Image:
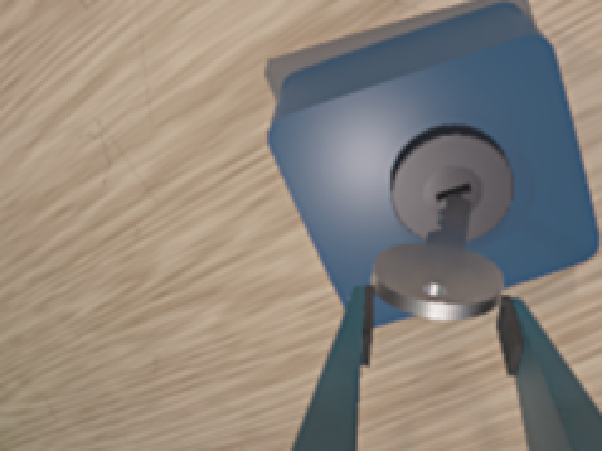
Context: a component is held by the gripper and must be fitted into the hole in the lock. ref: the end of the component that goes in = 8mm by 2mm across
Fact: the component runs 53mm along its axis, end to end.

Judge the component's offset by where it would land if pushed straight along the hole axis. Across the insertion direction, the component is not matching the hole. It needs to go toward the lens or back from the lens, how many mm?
Toward the lens, 1 mm.
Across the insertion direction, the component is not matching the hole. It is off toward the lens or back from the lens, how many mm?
Back from the lens, 1 mm.
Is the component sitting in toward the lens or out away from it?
out
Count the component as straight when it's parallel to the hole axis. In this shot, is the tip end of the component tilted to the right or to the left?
It's tilted to the right.
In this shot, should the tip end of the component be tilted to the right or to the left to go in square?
It should be tilted to the left.
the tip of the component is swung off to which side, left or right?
right
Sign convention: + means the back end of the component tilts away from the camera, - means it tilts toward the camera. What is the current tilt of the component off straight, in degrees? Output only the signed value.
-11
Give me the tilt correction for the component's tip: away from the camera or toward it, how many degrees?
Toward the camera, 11°
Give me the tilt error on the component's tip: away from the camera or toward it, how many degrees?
Away from the camera, 11°
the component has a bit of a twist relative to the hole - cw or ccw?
cw
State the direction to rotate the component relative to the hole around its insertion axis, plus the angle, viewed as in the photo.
counterclockwise, 25°
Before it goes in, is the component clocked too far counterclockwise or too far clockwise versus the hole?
clockwise
